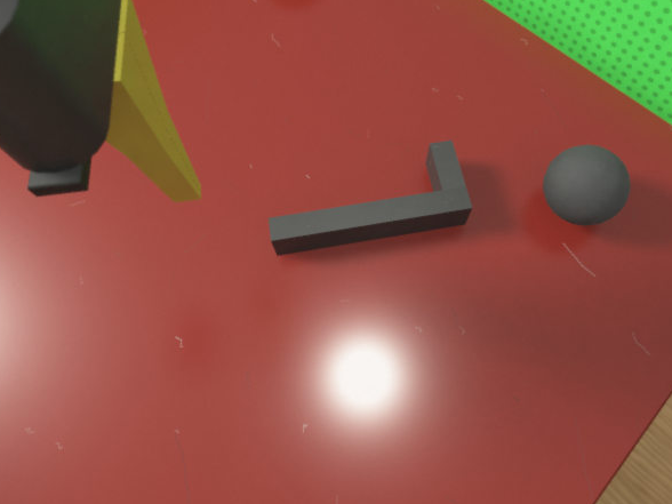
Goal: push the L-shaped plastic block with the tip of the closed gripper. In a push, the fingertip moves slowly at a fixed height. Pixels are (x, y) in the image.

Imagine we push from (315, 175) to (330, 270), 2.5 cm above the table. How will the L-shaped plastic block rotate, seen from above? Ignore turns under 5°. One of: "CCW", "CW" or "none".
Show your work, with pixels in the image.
In the image, it goes mostly down.
The center of mass is at (387, 210). Projected to the push's height, it's at (388, 204).
The push's line passes left of the center of mass.
Pushing down, left of the center of mass, turns it counterclockwise.
Answer: CCW
